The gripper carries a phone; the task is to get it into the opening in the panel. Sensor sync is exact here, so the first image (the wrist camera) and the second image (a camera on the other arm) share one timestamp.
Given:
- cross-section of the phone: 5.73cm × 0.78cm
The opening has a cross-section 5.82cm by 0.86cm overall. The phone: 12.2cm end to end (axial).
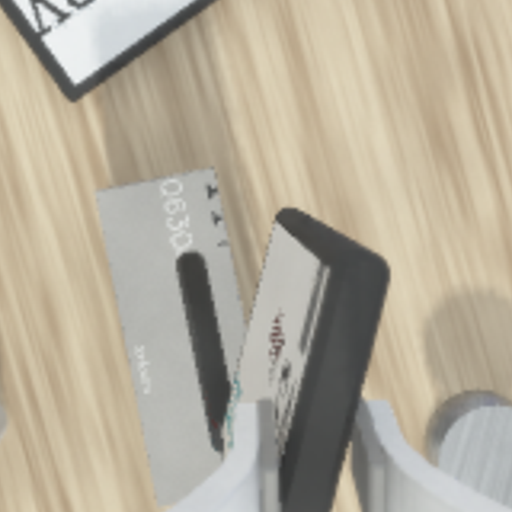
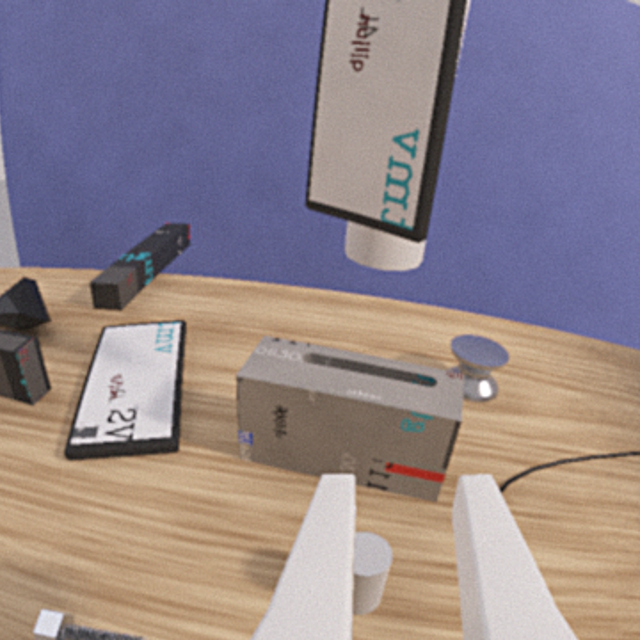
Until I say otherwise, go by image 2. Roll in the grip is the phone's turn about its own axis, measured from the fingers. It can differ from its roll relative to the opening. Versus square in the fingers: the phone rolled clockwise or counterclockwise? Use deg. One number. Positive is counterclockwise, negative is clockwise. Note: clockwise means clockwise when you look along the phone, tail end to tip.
-15

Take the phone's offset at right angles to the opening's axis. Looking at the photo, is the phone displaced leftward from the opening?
Yes

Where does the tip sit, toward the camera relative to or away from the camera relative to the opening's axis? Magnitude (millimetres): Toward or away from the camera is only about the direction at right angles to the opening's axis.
Away, 17.6 mm

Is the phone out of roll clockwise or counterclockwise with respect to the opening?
Clockwise
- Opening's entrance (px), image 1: x=208, y=352
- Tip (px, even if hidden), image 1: x=264, y=326
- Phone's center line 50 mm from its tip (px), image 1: x=278, y=364
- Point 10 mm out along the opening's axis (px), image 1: x=208, y=358
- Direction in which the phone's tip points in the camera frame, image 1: [-0.04, -0.01, 1.00]
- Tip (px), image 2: x=362, y=223
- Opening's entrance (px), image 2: x=369, y=369
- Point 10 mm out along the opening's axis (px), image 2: x=372, y=349
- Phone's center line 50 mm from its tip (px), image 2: x=377, y=100
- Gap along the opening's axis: 57.5 mm
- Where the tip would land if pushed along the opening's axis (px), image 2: x=348, y=345
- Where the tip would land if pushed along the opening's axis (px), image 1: x=255, y=297

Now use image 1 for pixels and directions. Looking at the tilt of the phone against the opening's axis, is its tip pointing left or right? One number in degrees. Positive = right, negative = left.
-1
